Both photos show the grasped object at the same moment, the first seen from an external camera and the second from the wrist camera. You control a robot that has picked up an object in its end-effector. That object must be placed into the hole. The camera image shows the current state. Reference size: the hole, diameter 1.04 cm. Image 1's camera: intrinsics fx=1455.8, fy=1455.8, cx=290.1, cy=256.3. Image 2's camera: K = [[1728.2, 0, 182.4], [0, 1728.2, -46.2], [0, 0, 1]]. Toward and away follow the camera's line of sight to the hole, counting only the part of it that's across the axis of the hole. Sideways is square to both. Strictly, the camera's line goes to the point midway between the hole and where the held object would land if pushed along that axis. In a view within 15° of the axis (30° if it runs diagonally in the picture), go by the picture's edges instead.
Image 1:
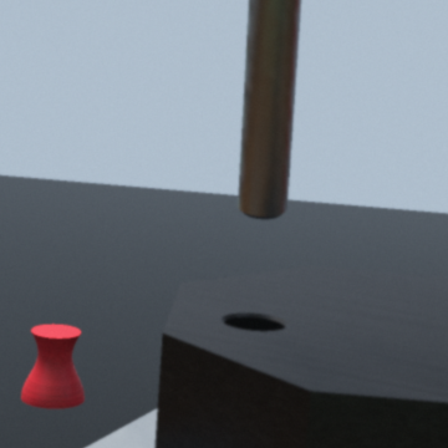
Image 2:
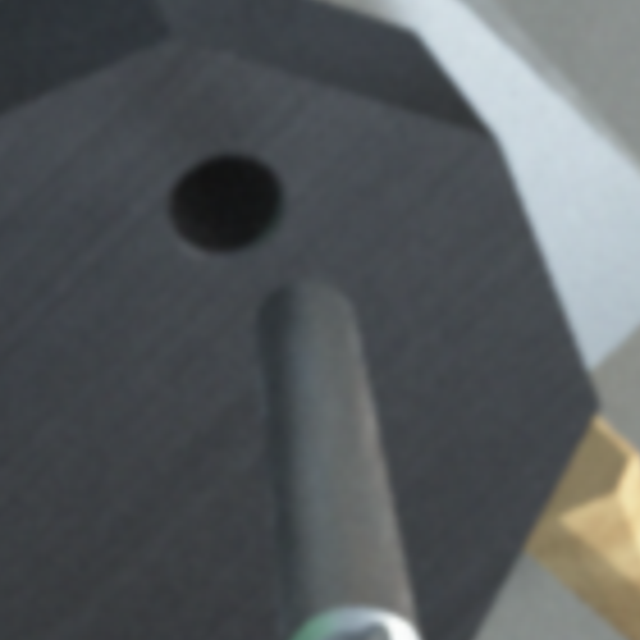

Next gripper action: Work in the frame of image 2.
Tilt the object's tail end 8° right and 8° away from the camera, pivoting on its leading end. Move the object 3 mm left and 2 mm towards the camera. Then push it straight in.
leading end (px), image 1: (262, 211)
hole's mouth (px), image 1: (254, 321)
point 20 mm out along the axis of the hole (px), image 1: (264, 206)
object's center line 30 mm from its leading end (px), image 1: (272, 39)
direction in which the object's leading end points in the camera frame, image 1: [-0.06, 0.91, 0.40]
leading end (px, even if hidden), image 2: (304, 321)
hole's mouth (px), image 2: (225, 208)
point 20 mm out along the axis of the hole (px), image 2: (273, 325)
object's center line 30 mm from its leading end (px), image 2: (334, 533)
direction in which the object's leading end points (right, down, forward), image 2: [0.00, -0.27, 0.96]
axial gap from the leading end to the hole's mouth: 18 mm
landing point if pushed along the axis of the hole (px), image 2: (257, 214)
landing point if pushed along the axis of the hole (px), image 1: (253, 317)
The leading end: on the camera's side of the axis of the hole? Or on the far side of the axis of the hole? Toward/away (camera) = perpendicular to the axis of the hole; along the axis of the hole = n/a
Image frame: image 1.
far side
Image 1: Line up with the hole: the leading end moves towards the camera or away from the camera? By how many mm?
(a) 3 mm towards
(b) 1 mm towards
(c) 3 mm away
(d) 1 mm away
a
